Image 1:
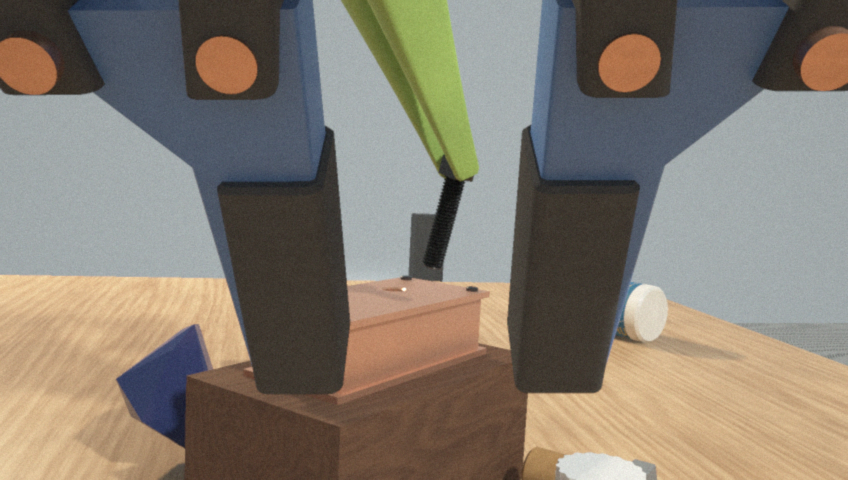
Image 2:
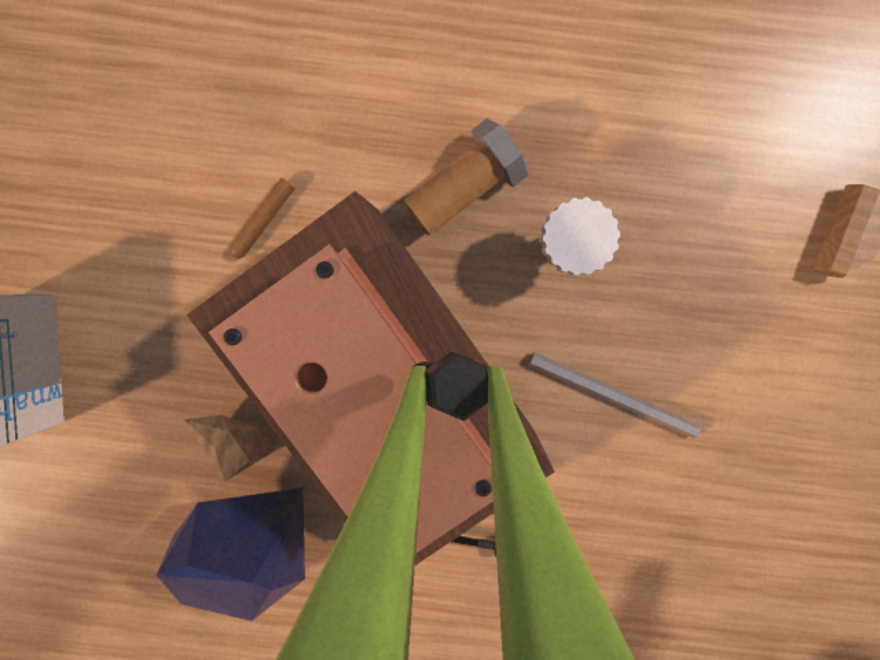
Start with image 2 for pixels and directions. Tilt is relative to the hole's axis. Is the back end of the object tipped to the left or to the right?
right
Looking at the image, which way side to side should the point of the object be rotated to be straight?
Right
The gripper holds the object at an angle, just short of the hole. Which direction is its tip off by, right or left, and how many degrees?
Left, 14.2 degrees
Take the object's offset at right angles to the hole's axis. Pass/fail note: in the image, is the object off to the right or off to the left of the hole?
Off to the right
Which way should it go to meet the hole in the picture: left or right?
Left
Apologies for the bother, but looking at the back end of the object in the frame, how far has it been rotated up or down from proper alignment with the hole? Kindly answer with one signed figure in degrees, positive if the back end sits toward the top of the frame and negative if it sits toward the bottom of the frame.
+6.7°
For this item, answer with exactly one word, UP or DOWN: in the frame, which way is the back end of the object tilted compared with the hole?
UP
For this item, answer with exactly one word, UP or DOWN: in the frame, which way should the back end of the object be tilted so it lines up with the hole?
DOWN
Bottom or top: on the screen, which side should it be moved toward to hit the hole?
bottom
